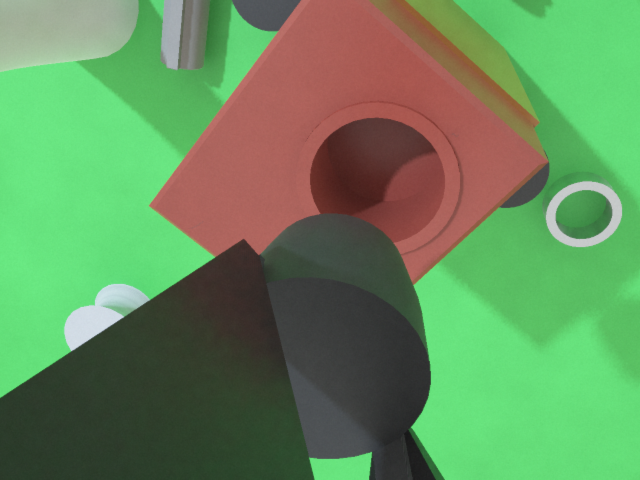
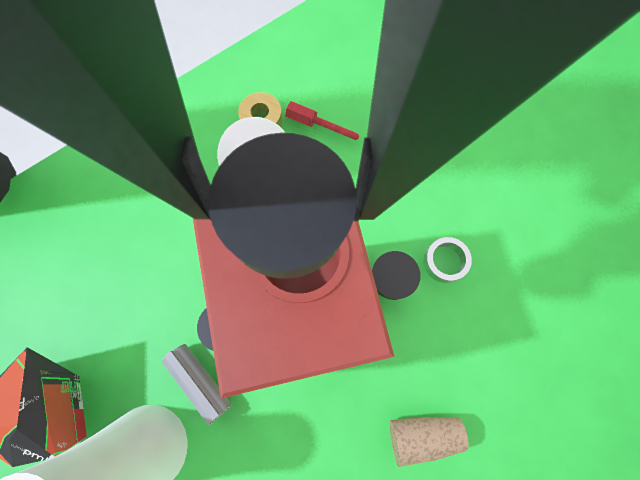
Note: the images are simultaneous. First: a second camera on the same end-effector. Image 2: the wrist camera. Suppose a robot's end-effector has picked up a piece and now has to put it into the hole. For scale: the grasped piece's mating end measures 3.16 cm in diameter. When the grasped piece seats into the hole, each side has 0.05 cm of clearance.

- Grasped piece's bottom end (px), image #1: (334, 277)
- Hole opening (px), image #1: (376, 183)
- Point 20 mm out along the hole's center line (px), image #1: (368, 218)
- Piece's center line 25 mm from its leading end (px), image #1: (317, 362)
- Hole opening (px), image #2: (299, 252)
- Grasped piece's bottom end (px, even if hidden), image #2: (287, 233)
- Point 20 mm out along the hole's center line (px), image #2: (296, 239)
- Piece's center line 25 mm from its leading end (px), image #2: (283, 203)
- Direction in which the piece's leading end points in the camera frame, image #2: [-0.04, 0.27, 0.96]
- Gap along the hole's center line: 43 mm
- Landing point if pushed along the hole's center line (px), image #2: (297, 263)
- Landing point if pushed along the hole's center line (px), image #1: (360, 190)
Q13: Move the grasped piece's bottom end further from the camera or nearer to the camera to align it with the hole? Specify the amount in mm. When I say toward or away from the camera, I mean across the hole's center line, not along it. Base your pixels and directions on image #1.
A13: Nearer, 3 mm
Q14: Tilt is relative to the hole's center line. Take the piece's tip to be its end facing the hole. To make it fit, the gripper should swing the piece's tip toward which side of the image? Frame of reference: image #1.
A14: Right
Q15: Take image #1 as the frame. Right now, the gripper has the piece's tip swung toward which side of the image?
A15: Left
